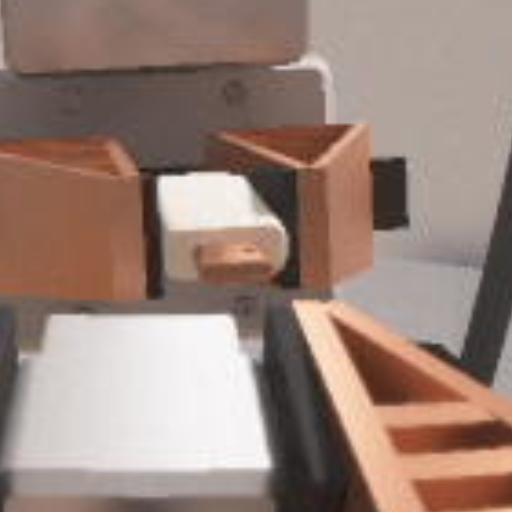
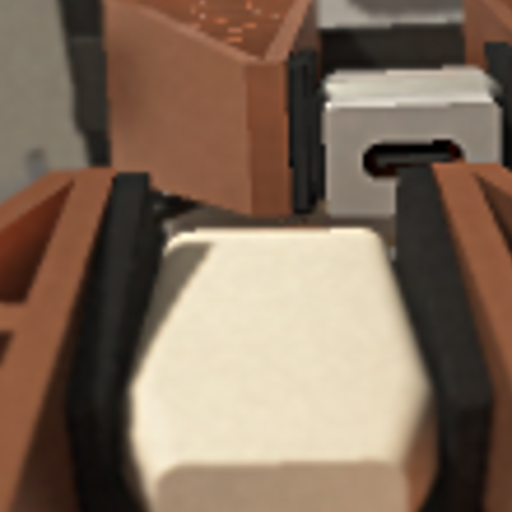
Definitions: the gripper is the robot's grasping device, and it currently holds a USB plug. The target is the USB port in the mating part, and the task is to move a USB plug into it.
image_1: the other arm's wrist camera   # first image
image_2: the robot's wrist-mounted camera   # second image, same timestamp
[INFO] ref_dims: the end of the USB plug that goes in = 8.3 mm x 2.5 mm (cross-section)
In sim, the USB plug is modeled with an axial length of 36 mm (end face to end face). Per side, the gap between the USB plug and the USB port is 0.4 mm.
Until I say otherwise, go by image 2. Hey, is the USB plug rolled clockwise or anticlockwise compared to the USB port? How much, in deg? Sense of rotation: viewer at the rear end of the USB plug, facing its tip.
2° clockwise
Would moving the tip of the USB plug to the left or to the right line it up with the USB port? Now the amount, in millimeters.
10.4 mm right
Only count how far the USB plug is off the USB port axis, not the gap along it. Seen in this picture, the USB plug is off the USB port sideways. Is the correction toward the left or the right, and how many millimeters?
Toward the right, 10.4 mm
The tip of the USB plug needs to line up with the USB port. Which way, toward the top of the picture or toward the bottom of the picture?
up
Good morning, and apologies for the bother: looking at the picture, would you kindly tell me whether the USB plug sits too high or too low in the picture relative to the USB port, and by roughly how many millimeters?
Too low, by 2.5 mm
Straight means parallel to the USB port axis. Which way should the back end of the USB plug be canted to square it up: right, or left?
It should be canted left.
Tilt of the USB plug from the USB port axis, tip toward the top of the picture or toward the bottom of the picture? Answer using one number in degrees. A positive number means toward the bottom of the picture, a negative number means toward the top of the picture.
-5
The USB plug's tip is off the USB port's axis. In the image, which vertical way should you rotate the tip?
Down
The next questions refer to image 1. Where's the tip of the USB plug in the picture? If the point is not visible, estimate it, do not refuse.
(237, 272)
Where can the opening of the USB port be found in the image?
(139, 367)
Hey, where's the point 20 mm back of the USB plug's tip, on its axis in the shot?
(209, 221)
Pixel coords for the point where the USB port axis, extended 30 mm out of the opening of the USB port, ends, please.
(140, 231)
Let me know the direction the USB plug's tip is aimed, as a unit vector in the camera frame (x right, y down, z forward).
[0.07, 0.22, -0.97]
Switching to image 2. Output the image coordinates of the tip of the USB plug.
(275, 243)
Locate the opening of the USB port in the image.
(413, 160)
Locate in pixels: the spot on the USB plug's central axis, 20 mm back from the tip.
(277, 355)
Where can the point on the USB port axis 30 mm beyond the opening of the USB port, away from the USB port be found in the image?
(430, 228)
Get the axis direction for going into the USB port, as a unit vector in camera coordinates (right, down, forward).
[0.05, -0.03, 1.00]
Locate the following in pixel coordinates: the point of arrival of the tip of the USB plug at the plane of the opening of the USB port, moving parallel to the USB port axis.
(296, 187)
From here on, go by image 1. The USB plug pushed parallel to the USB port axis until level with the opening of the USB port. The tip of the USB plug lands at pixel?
(263, 386)
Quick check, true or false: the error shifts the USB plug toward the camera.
False
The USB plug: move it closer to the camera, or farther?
Closer
